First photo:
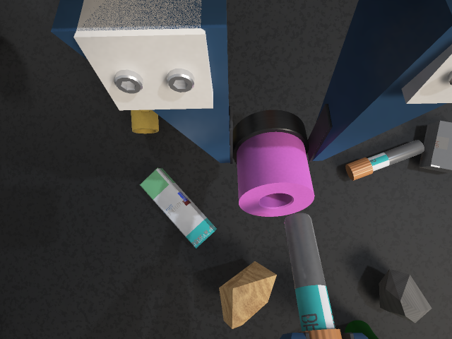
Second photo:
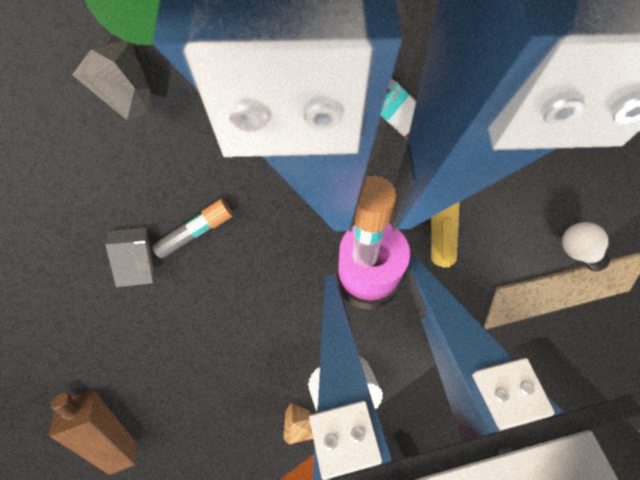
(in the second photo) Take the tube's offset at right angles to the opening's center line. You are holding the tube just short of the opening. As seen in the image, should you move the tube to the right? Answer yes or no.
Yes
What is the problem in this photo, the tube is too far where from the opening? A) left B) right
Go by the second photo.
A
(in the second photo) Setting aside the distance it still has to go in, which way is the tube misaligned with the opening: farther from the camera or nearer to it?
Nearer
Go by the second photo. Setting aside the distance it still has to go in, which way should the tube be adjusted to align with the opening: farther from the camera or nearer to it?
Farther
